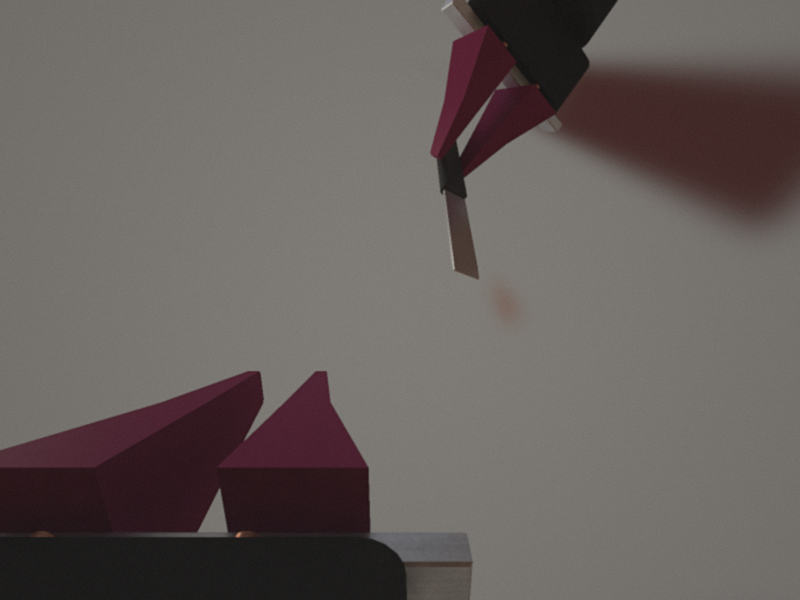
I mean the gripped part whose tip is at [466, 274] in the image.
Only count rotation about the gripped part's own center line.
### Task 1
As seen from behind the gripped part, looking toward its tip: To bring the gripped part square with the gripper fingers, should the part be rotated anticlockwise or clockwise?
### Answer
anticlockwise

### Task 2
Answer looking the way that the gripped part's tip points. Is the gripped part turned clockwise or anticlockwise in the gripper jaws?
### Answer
clockwise

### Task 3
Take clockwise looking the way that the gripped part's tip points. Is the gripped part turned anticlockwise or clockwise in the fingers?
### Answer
clockwise
